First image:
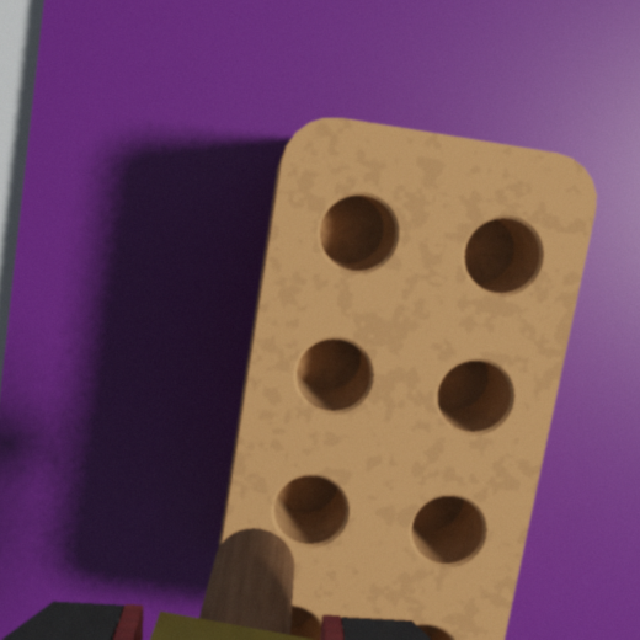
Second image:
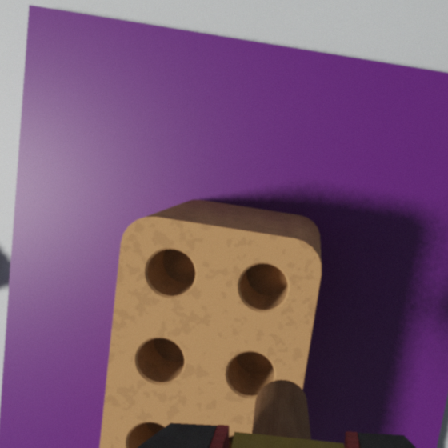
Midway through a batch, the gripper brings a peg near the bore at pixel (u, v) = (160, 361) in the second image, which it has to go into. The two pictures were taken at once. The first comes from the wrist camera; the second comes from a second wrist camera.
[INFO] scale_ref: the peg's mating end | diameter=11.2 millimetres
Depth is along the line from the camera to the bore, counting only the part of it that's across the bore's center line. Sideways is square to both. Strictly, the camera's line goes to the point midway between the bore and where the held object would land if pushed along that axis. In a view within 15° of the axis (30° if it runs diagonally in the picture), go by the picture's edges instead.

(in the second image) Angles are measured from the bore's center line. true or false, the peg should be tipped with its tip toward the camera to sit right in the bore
true
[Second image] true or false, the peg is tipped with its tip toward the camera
false
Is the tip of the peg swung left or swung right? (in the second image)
It's swung left.
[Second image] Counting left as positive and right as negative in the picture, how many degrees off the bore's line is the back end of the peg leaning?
-3.4°
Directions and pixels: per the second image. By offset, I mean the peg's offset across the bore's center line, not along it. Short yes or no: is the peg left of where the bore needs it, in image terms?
No
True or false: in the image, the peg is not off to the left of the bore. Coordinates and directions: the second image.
True
